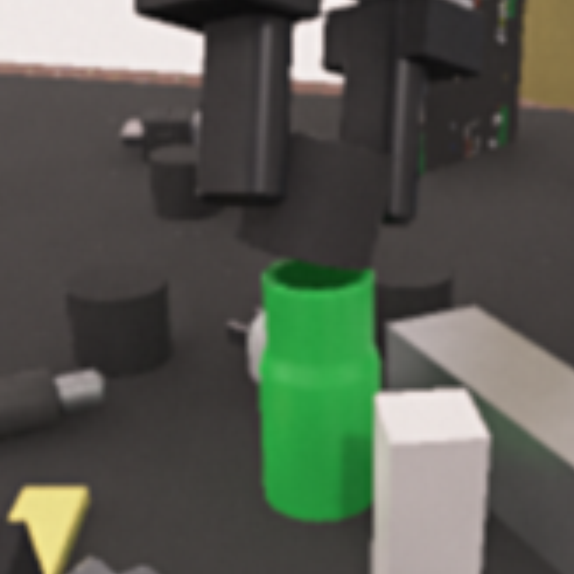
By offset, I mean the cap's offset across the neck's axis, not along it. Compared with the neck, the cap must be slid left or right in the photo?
Right
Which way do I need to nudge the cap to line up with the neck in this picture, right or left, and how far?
Right, 3.2 mm
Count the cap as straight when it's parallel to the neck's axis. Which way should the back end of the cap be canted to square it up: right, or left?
It should be canted left.
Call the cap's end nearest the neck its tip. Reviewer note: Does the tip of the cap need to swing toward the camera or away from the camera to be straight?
The tip needs to swing 12.9° away from the camera.
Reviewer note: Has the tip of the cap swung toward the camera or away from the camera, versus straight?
The tip has swung 12.9° toward the camera.
